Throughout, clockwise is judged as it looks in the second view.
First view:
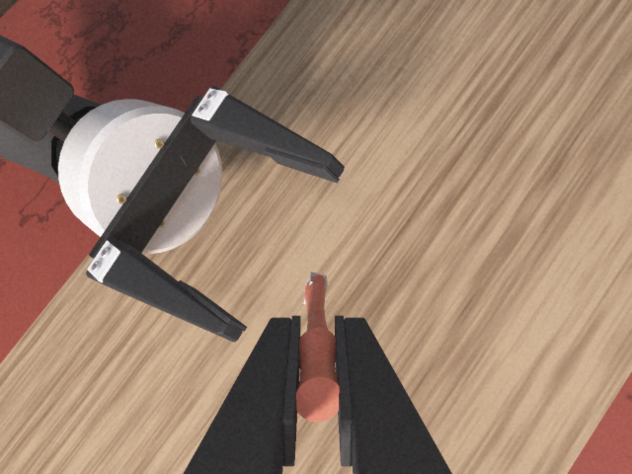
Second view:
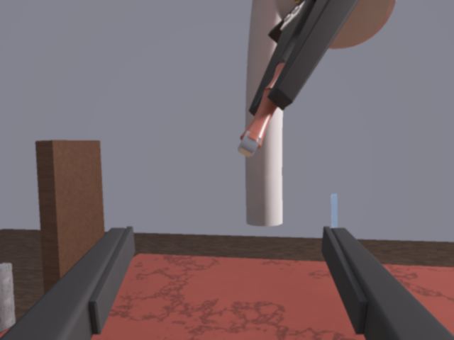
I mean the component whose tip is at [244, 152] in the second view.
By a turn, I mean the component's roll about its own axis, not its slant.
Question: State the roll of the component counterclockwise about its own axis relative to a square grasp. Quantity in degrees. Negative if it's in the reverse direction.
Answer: 16
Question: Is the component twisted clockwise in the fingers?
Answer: no
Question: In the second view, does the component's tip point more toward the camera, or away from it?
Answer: toward
